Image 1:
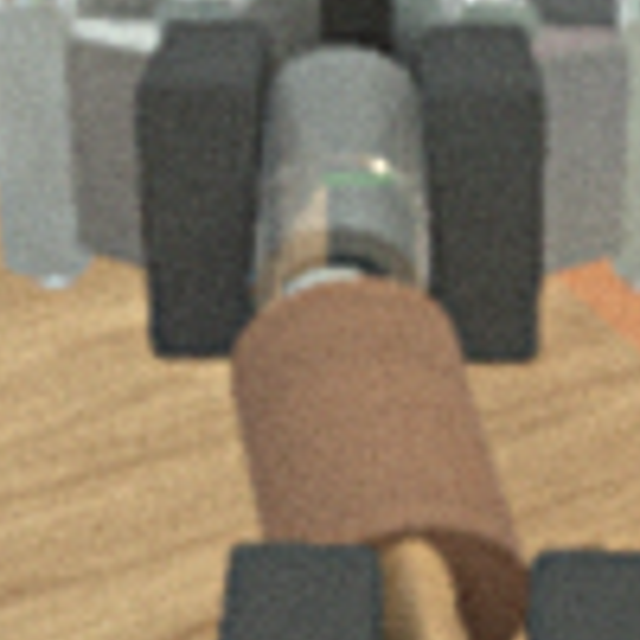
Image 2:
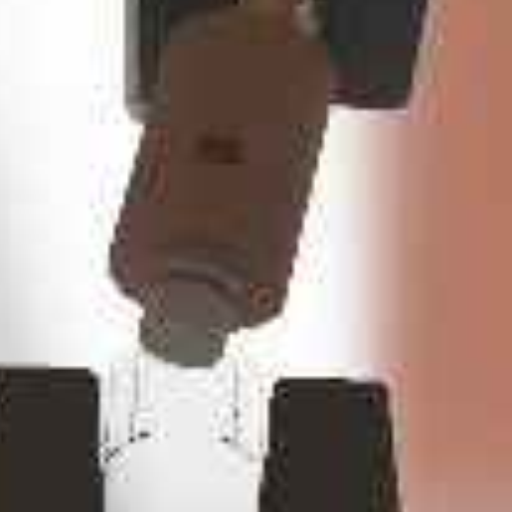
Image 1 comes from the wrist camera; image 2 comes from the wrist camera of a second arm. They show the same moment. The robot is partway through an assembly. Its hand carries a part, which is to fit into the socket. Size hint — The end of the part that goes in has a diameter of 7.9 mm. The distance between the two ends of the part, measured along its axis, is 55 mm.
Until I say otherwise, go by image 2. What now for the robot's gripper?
Swing the part's rear end 10.7° to the left, pivoting on its leading end. Shift the part 0.7 mm to the right and 2.5 mm toward the viewer. Then slide it straight in.
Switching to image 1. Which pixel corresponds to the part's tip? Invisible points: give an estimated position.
(329, 308)
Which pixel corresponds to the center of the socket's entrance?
(341, 298)
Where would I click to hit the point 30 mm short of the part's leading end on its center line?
(406, 606)
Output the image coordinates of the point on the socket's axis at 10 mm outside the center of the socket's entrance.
(338, 388)
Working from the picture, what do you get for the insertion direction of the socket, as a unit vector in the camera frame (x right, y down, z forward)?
[-0.04, -0.78, 0.63]
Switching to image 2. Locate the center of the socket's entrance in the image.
(186, 375)
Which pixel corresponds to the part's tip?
(179, 346)
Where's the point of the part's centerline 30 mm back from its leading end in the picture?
(249, 76)
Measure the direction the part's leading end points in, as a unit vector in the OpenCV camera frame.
[-0.21, 0.89, -0.41]
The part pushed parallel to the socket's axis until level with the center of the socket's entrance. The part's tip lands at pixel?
(177, 389)
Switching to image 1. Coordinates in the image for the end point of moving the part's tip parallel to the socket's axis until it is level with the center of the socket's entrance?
(330, 271)
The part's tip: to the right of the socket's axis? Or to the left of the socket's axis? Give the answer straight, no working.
left
